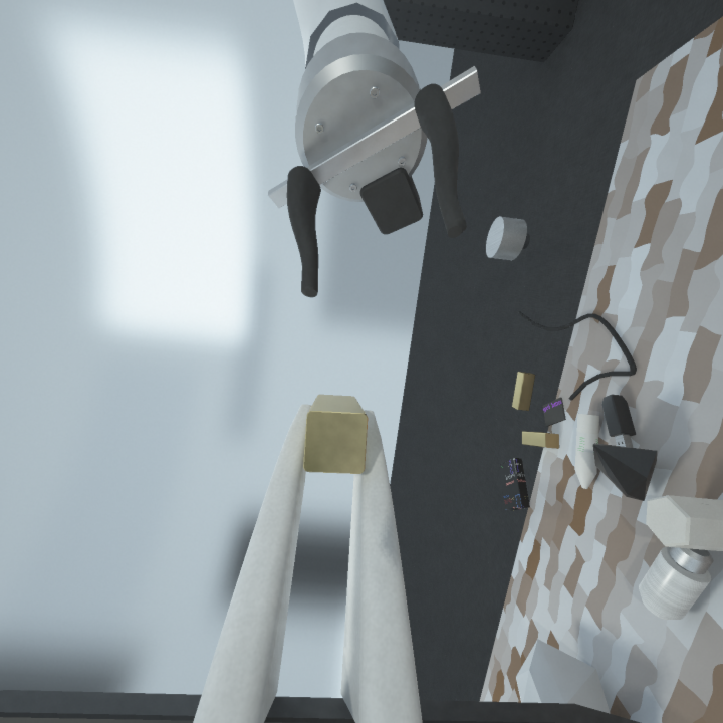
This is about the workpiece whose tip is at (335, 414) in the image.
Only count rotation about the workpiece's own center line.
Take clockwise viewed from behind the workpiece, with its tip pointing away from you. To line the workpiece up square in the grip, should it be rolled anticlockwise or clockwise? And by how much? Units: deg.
2 deg clockwise
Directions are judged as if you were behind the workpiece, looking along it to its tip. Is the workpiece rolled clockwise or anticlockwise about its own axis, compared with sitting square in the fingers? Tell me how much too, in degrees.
2 deg anticlockwise
